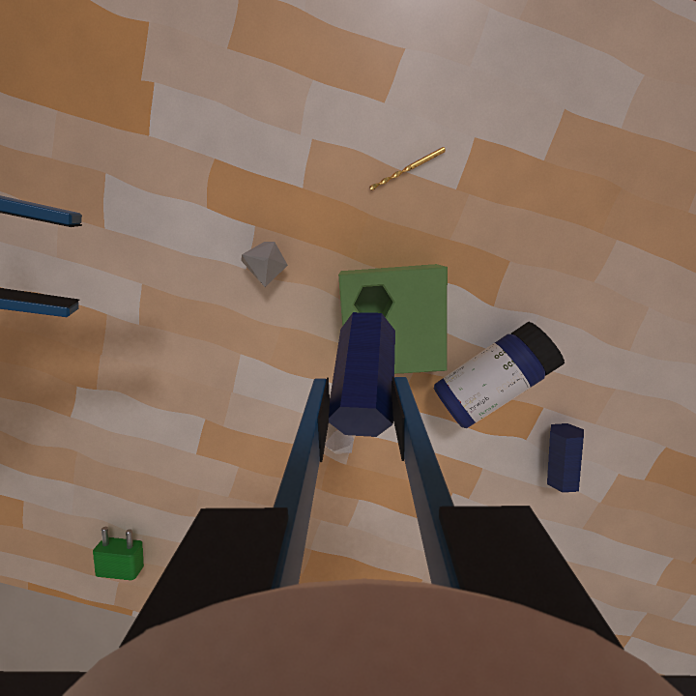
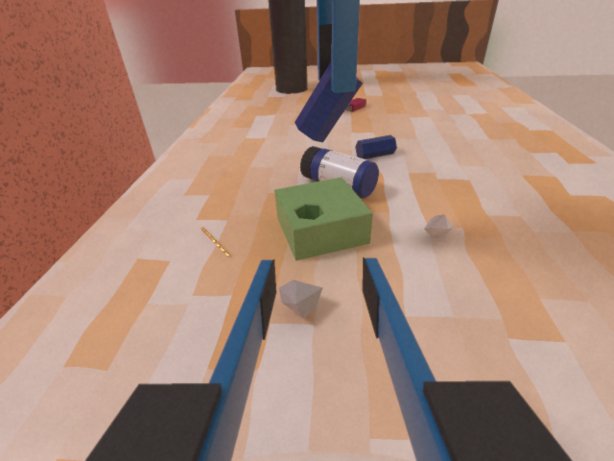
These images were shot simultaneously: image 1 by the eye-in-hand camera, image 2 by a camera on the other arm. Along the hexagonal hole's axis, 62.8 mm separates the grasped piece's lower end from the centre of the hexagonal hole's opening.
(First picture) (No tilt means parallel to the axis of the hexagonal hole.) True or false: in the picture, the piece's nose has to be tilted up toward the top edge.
False
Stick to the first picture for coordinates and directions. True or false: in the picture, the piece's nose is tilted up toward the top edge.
True
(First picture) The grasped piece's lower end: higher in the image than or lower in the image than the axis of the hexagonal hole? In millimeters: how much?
lower, 0.7 mm
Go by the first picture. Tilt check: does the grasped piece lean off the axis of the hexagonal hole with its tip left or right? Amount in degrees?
right, 5 deg
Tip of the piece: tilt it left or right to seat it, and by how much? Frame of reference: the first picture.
Left by 5°
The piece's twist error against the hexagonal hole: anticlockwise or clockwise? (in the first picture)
The twist error is clockwise.
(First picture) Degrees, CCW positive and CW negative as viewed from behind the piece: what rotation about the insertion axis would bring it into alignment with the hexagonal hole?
2°
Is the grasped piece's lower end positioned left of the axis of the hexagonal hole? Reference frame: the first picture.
yes
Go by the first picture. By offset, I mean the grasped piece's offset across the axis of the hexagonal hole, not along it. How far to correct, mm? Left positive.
-5.1 mm
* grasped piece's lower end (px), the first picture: (367, 329)
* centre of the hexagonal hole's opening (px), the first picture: (373, 303)
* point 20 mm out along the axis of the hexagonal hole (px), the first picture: (375, 309)
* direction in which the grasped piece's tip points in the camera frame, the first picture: [0.10, -0.76, 0.64]
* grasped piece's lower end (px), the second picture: (308, 132)
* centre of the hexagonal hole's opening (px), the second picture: (309, 210)
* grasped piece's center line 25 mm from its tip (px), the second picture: (331, 97)
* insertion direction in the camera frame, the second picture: [0.04, 0.80, 0.60]
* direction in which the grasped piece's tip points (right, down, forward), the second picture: [-0.53, 0.71, 0.47]
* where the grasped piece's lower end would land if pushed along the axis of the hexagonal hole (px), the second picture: (311, 214)
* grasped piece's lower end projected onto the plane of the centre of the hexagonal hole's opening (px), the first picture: (364, 304)
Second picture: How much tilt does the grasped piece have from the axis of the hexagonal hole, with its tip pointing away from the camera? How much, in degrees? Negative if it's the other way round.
-3
